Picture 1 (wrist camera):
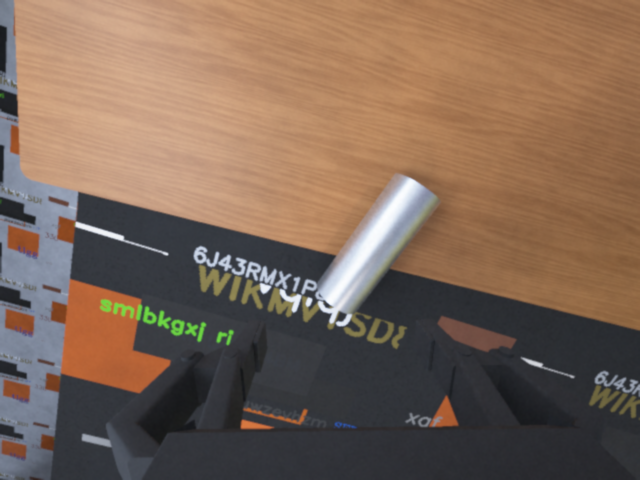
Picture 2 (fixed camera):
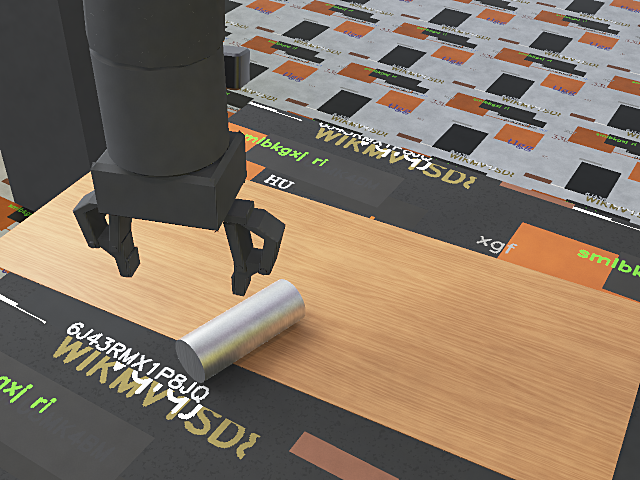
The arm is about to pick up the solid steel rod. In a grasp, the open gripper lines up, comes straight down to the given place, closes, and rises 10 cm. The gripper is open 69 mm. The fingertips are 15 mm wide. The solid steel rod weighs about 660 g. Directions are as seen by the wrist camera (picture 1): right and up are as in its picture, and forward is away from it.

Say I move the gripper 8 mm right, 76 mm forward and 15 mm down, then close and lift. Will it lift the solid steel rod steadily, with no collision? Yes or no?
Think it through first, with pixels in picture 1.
Open fingertips: (297, 317) and (387, 316)
Their height above the table: 11 mm
Way in: clear.
Between the pads: nothing. They close 3 mm to the side of it.
Answer: No

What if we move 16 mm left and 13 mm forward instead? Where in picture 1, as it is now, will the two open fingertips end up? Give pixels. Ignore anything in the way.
(241, 325) and (374, 324)

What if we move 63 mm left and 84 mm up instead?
(131, 155) and (279, 154)
